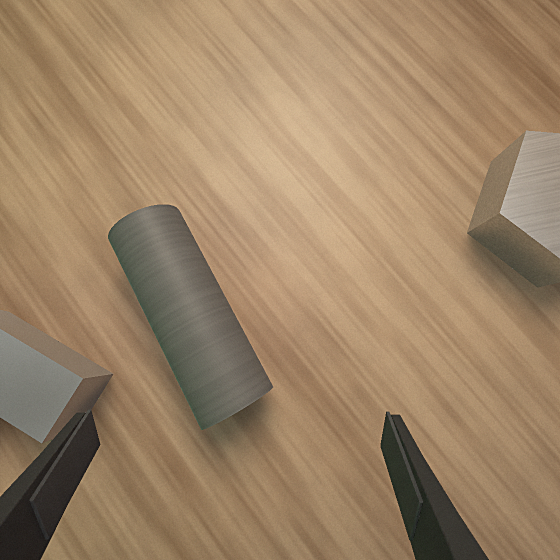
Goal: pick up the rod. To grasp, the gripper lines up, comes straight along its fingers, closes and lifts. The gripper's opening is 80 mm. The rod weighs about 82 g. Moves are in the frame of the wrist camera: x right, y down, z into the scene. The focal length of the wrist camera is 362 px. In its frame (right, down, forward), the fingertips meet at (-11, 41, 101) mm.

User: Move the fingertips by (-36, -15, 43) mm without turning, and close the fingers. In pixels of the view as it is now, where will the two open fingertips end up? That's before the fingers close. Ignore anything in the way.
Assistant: (59, 345) and (261, 346)

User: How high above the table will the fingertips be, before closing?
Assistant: 36 mm

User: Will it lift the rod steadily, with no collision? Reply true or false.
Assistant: false

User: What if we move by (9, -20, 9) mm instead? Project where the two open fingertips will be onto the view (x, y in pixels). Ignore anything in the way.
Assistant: (141, 348) and (405, 350)

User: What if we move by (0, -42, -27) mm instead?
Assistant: (30, 276) and (419, 279)

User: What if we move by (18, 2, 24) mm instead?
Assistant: (183, 404) and (414, 406)
